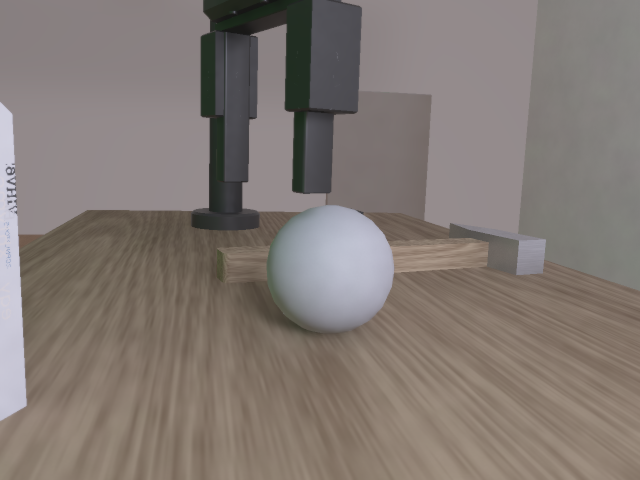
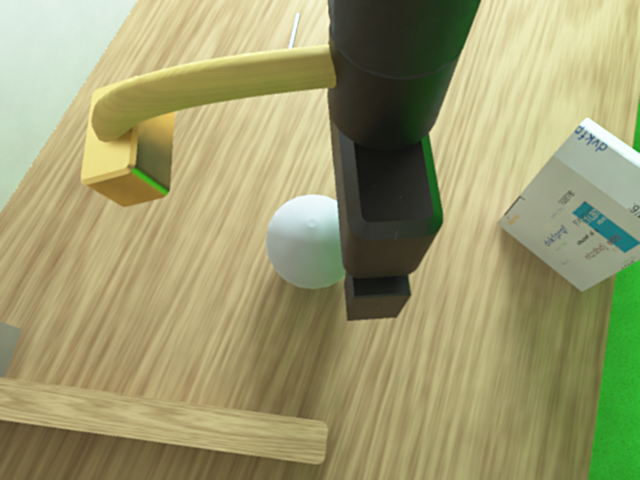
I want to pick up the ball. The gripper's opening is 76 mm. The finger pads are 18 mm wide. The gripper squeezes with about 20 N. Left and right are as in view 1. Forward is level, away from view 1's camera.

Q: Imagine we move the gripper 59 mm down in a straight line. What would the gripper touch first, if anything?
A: The ball
